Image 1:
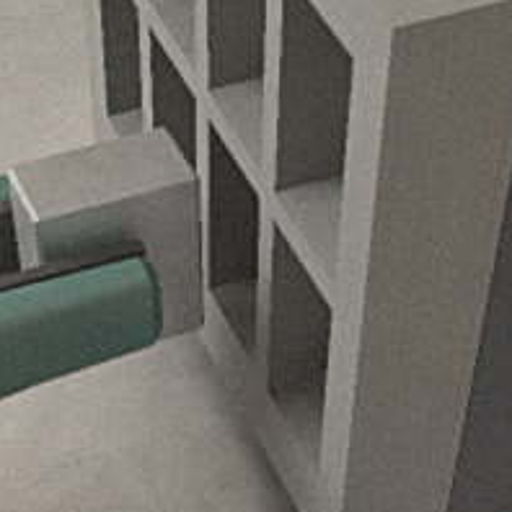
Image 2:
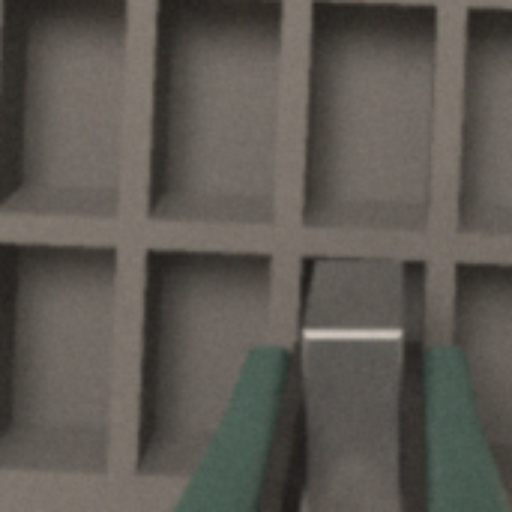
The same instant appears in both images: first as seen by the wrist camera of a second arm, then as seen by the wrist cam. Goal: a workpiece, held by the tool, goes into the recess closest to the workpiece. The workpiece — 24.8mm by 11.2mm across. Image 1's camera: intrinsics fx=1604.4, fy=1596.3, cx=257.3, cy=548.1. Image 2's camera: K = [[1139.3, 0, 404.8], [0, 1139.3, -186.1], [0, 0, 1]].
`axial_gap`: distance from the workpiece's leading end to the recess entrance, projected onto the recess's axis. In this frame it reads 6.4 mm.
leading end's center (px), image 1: (187, 230)
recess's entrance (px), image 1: (232, 247)
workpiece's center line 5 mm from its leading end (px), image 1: (151, 239)
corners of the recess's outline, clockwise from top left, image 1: (207, 116), (260, 198), (255, 369), (208, 289)
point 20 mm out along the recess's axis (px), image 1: (89, 287)
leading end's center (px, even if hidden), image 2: (360, 354)
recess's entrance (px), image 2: (359, 371)
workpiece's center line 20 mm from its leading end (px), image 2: (352, 439)
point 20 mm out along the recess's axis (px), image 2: (352, 455)
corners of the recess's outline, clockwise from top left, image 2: (301, 255), (426, 261), (417, 487), (291, 482)
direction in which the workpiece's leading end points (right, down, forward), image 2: [0.00, 0.00, 1.00]
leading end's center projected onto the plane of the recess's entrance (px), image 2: (361, 332)
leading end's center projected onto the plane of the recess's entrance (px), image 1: (233, 217)

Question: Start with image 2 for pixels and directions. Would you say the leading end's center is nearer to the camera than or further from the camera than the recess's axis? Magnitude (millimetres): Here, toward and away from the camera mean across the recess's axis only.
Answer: nearer, 5 mm

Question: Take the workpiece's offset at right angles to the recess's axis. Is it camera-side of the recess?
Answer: Yes.

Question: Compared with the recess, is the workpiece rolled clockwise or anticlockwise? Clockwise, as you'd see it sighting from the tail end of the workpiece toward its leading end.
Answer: anticlockwise

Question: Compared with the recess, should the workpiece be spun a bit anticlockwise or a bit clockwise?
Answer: clockwise
